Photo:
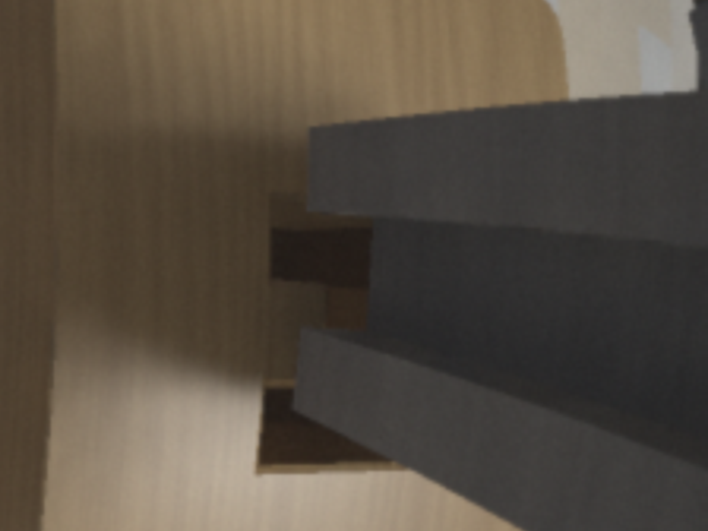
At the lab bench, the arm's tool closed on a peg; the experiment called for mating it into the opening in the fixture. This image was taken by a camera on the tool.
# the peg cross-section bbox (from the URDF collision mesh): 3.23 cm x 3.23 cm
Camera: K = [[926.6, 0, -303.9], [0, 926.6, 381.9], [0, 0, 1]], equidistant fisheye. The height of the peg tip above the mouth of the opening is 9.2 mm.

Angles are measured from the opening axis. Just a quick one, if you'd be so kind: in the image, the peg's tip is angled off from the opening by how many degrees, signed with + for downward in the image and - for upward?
-5°

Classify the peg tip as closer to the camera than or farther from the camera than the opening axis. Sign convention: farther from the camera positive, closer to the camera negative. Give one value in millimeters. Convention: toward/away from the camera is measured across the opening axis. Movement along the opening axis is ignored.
-0.7

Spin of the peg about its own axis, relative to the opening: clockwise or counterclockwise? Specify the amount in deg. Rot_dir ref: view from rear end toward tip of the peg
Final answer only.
counterclockwise, 1°

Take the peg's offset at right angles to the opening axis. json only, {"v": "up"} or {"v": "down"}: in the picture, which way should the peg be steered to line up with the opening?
{"v": "down"}

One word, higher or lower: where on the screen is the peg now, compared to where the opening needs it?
higher

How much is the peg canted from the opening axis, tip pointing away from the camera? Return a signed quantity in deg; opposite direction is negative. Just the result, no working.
8

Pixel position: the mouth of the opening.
(367, 338)

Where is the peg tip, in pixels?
(412, 277)

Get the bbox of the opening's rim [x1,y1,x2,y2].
[263, 199, 451, 466]

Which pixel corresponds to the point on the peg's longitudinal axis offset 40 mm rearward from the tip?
(651, 325)

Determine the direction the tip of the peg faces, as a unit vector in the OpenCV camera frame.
[0.14, -0.19, 0.97]

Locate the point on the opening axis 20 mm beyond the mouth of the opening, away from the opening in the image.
(474, 351)

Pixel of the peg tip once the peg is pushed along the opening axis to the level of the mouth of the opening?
(365, 276)

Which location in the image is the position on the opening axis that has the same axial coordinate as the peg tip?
(413, 344)
